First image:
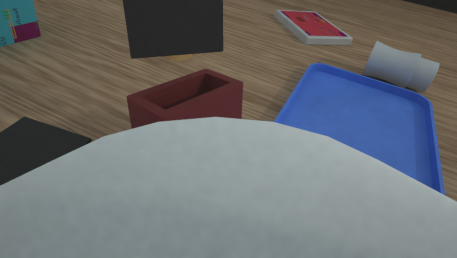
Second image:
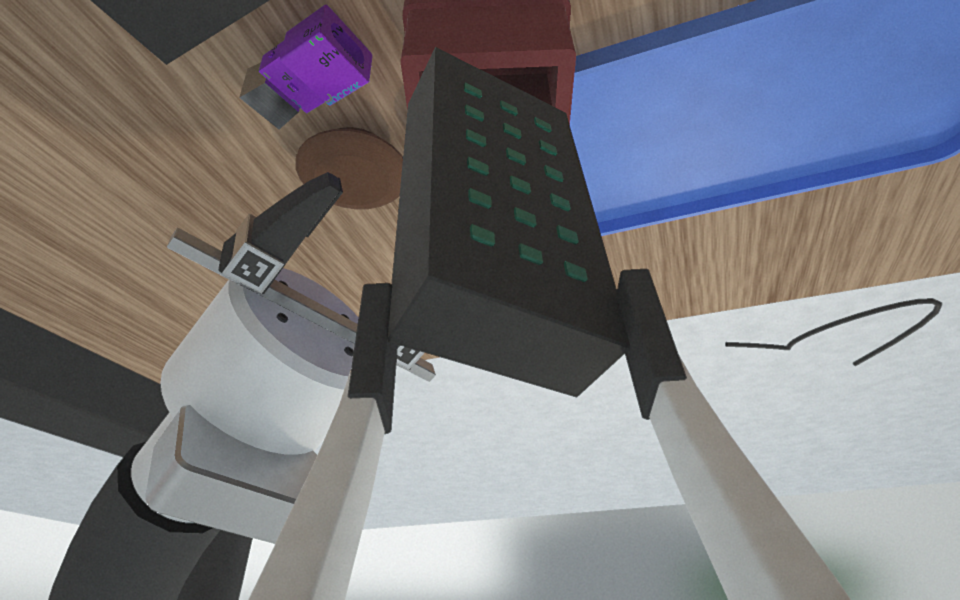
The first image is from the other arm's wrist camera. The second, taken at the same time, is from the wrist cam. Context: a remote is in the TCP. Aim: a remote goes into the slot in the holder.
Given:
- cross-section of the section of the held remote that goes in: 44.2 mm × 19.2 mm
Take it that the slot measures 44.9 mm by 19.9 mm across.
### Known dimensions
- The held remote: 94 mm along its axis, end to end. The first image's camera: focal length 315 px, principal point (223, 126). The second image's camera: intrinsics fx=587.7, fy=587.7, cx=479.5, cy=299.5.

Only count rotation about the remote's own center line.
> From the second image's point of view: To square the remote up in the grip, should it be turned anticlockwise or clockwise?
Anticlockwise
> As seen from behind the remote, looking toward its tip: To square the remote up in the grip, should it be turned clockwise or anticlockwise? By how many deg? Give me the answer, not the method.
Anticlockwise, 30 degrees
